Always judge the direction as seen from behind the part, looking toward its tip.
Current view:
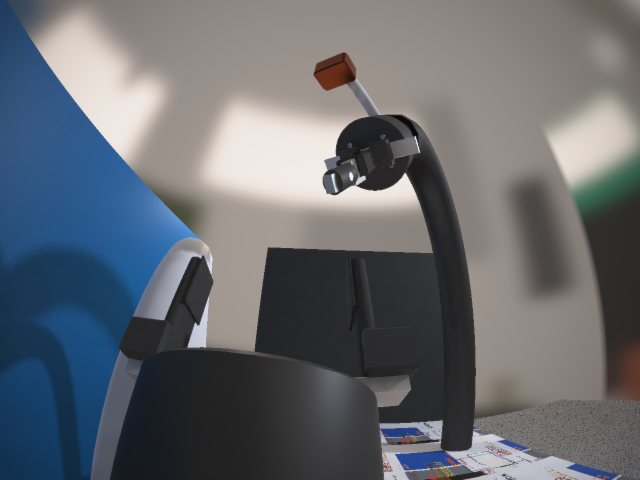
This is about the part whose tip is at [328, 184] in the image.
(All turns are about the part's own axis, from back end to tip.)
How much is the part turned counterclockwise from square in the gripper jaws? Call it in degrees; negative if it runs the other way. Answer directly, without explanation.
3
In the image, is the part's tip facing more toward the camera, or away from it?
toward
